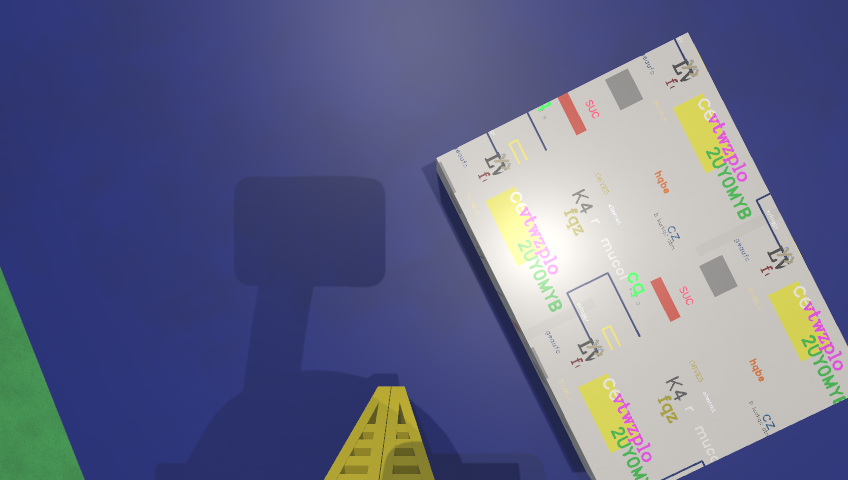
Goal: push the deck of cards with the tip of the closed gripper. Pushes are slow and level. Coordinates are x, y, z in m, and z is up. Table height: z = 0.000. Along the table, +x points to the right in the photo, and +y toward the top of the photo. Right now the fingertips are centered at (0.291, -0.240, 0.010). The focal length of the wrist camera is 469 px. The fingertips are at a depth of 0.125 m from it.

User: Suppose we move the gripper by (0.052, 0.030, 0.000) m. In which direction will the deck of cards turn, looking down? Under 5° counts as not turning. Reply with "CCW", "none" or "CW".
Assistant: none

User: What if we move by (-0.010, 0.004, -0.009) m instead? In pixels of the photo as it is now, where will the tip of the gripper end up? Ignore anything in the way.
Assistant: (358, 373)

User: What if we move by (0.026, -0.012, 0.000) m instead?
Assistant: (489, 444)
